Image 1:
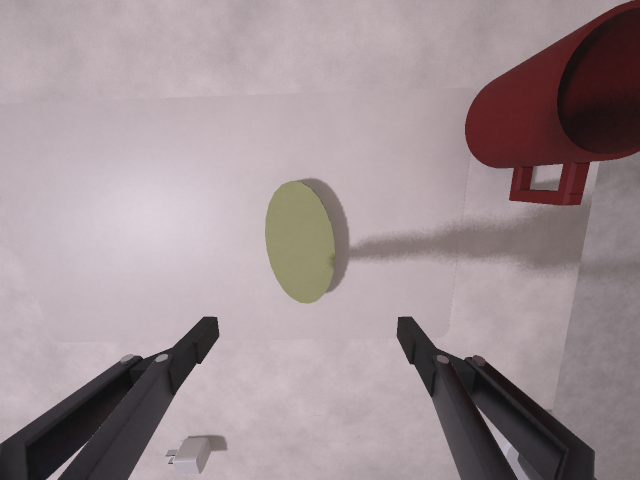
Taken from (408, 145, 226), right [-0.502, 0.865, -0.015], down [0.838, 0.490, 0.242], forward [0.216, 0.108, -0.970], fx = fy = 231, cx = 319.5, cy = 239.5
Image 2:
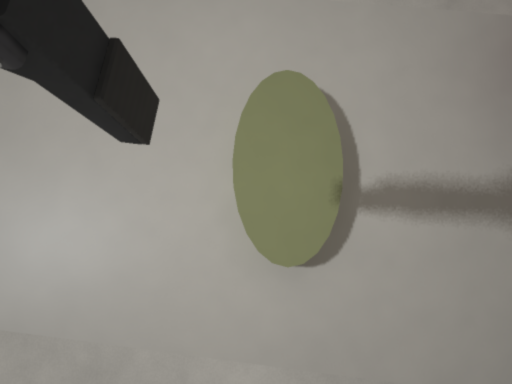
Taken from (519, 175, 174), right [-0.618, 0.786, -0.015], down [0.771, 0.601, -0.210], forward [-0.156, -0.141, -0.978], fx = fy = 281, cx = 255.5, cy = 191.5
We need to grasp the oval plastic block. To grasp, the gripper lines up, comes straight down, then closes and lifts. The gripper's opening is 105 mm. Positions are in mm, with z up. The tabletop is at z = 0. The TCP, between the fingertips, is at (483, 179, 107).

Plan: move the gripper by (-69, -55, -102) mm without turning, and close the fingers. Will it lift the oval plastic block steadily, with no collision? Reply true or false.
false

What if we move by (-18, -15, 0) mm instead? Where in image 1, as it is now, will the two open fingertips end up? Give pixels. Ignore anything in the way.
(207, 289) and (393, 289)

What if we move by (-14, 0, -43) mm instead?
(250, 278) and (389, 278)

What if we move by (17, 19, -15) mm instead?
(243, 344) and (399, 344)
